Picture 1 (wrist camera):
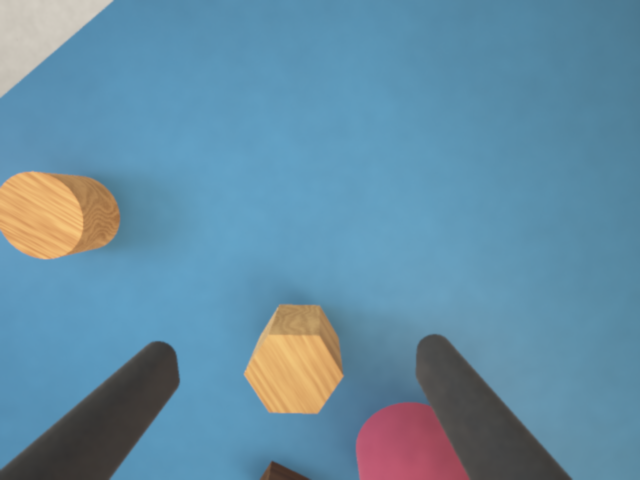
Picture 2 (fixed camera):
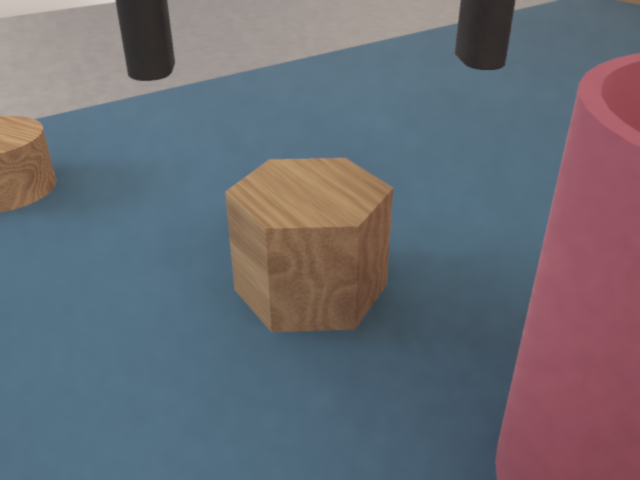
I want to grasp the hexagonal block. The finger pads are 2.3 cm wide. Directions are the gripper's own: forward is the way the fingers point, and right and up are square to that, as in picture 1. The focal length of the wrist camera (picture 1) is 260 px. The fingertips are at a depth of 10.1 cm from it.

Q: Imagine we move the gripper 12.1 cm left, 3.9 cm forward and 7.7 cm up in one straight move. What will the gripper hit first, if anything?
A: Nothing
